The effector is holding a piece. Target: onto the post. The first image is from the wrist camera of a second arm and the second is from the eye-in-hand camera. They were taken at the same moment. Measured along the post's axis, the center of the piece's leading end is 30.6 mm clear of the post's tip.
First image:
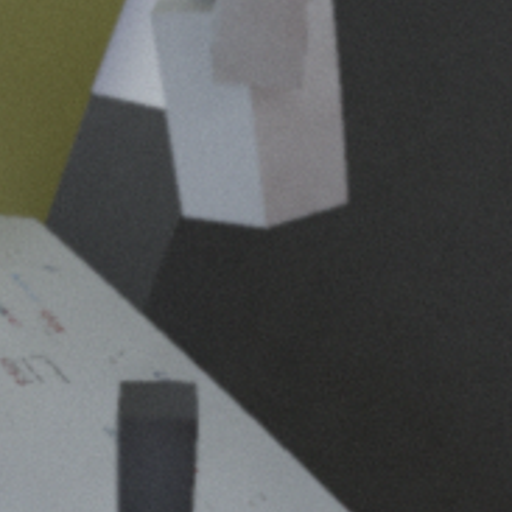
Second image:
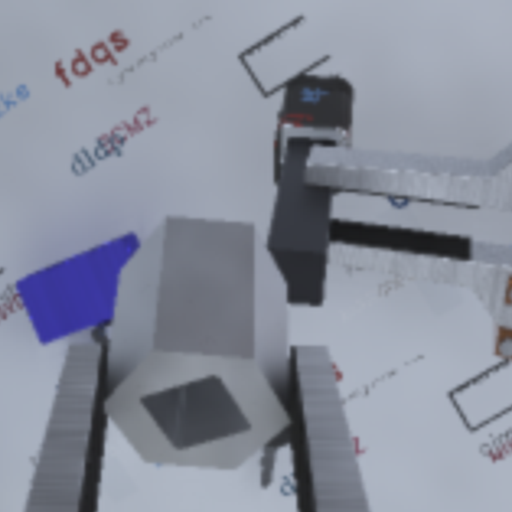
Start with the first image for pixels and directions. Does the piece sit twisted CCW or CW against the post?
It sits twisted 25° CCW.
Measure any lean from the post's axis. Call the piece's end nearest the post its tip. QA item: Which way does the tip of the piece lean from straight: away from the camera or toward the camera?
The tip leans 7° away from the camera.
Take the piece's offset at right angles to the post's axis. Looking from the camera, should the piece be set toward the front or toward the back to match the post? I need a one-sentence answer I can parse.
It should be set toward the front.
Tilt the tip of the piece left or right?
Left
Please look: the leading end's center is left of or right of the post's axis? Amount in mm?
15.0 mm right
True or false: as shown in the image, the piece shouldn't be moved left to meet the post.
False
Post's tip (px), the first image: (158, 398)
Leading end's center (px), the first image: (264, 192)
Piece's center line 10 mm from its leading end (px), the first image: (257, 133)
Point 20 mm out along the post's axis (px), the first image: (161, 280)
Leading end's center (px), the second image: (203, 276)
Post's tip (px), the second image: (294, 277)
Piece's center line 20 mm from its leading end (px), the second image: (199, 356)
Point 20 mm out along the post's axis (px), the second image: (286, 329)
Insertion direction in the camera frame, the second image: [0.14, -0.55, 0.82]
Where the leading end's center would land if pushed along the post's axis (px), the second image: (226, 202)
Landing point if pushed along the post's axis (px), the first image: (250, 362)
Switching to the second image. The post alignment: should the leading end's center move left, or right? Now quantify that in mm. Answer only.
16.6 mm right
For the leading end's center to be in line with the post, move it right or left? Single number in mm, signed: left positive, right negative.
-16.6
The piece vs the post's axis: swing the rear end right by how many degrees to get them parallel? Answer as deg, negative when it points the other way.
-8
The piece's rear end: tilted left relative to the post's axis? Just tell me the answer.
No
